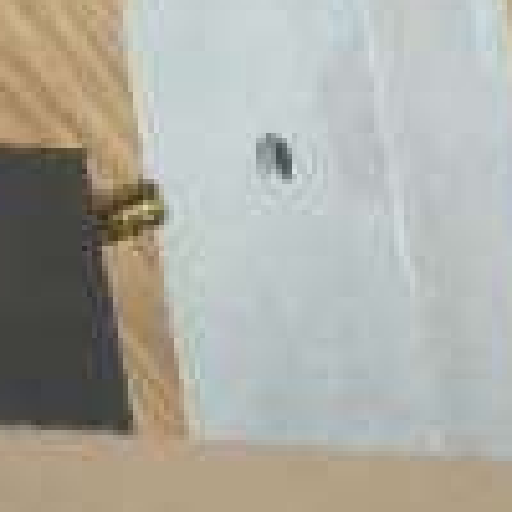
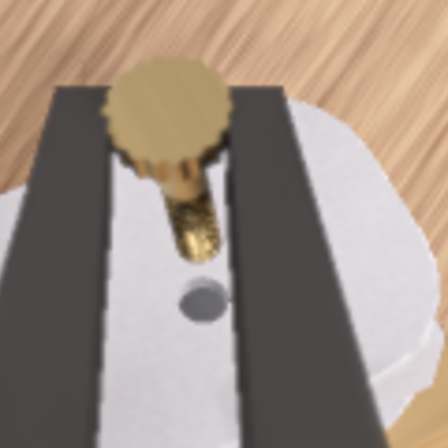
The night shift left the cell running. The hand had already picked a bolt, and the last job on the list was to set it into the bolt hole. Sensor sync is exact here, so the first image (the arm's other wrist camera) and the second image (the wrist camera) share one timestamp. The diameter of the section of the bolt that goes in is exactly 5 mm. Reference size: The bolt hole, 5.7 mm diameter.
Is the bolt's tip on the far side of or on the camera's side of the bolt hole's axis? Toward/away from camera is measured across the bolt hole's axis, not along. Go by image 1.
Camera's side

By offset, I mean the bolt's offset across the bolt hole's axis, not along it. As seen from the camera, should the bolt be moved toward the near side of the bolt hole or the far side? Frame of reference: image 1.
far

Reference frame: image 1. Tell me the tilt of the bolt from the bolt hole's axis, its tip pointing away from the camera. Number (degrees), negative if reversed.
-4

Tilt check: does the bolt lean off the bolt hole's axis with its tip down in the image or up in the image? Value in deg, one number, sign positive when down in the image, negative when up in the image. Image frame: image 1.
-6
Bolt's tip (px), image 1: (152, 203)
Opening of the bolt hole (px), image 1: (273, 161)
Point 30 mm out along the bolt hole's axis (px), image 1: (20, 213)
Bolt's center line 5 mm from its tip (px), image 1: (108, 218)
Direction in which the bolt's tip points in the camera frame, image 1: [0.85, -0.24, 0.47]
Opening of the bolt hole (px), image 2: (203, 300)
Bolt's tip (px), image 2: (198, 243)
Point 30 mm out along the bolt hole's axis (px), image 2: (207, 160)
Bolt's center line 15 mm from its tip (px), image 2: (181, 169)
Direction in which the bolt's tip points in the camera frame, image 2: [0.12, 0.61, 0.78]
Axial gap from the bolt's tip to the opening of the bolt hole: 16.3 mm
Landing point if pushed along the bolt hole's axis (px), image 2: (196, 314)
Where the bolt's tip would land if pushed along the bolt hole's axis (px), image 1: (284, 175)

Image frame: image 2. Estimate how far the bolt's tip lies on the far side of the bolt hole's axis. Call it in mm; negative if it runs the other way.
-1.8

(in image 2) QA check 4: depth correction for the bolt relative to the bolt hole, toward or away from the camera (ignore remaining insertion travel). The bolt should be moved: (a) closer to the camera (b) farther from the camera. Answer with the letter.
b

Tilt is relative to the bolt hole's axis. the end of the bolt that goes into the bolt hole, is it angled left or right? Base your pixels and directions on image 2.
right
